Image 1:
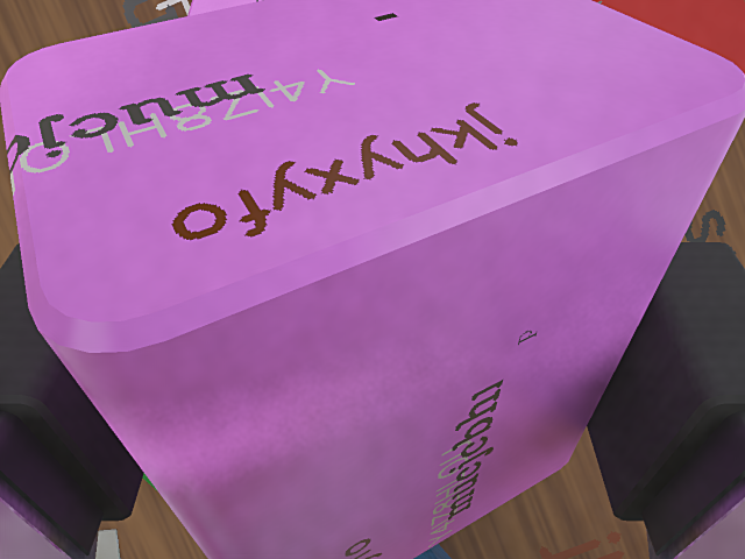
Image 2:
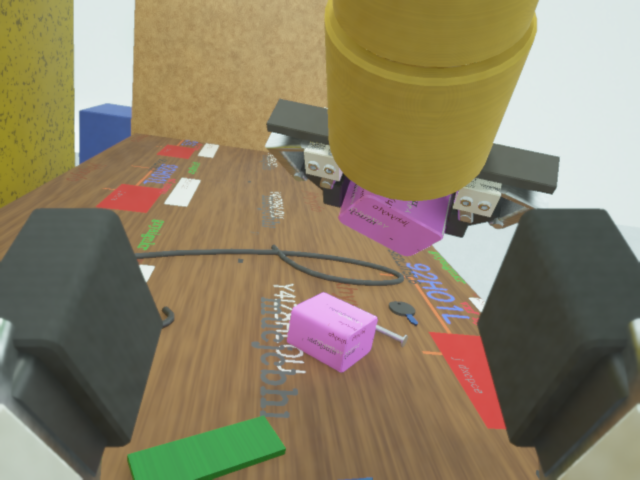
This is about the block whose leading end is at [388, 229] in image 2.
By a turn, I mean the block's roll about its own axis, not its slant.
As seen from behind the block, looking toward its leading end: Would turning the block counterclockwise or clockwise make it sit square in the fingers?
Clockwise
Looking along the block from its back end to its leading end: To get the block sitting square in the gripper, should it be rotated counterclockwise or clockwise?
Clockwise
